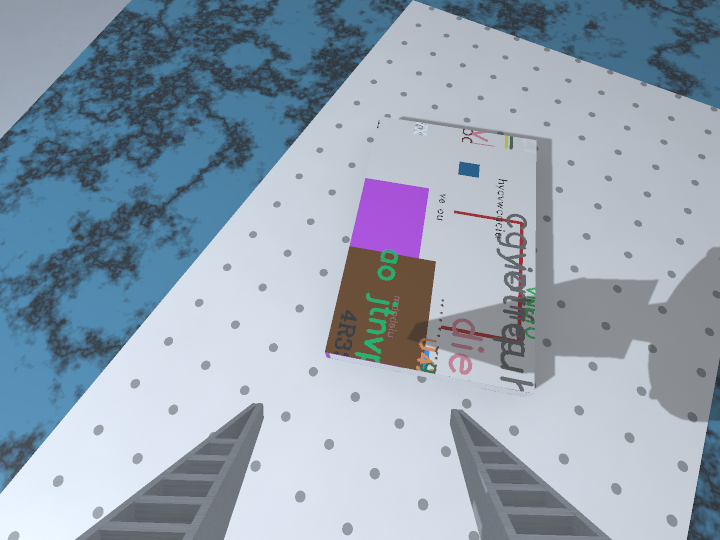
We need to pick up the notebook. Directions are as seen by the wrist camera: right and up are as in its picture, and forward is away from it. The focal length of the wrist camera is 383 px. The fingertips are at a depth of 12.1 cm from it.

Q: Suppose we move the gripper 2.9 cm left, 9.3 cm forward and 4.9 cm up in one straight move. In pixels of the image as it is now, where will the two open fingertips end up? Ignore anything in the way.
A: (254, 262) and (359, 265)

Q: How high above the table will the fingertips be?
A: -0.8 cm

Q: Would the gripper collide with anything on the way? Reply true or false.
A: true
